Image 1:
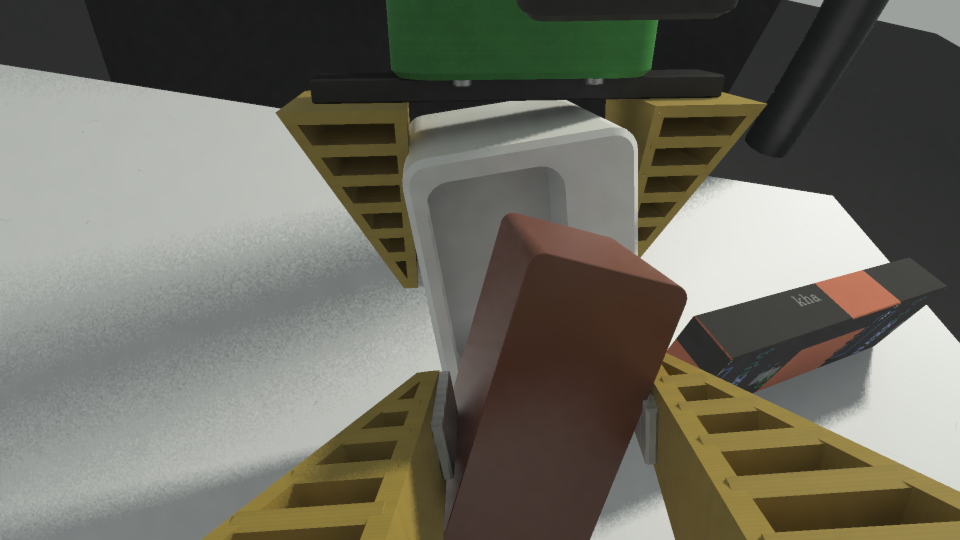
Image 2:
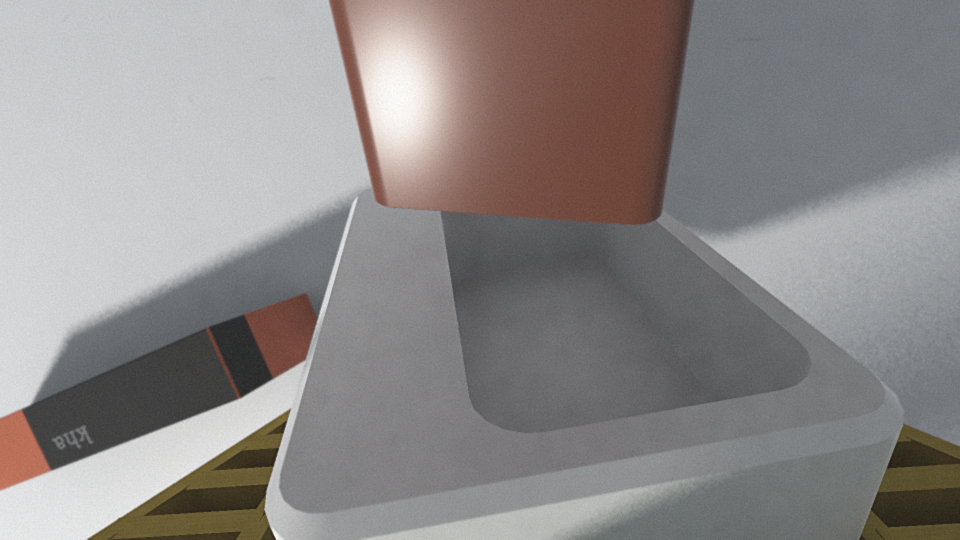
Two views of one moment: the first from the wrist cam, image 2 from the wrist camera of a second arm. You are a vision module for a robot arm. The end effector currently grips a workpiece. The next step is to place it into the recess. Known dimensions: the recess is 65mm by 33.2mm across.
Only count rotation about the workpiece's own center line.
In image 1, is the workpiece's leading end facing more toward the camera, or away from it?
Away
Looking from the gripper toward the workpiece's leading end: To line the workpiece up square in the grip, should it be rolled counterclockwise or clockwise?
Counterclockwise
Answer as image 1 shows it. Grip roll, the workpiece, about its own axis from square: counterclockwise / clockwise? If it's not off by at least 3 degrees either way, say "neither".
Clockwise
